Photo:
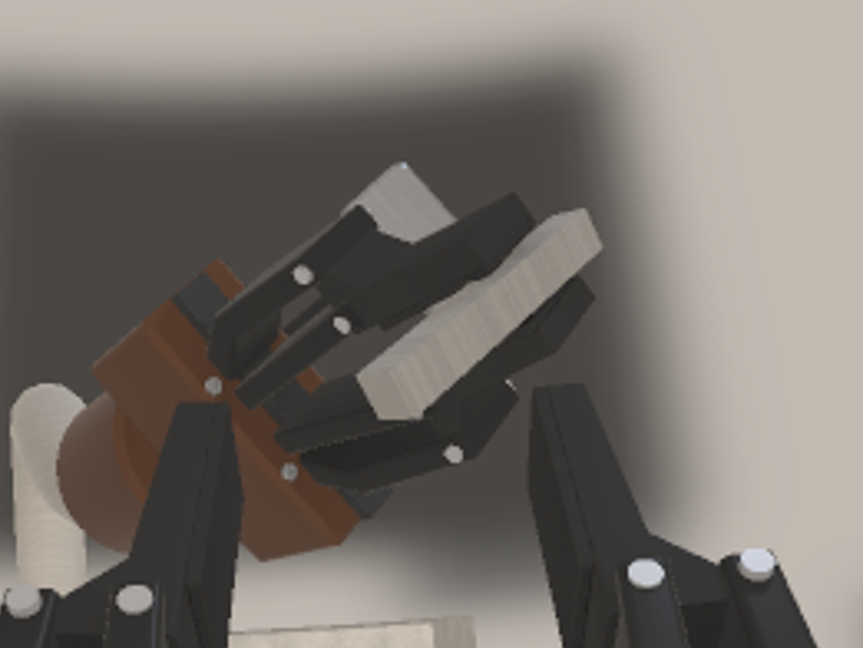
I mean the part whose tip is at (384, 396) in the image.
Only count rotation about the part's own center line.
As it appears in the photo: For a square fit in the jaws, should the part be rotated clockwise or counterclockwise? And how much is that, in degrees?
counterclockwise, 11 degrees
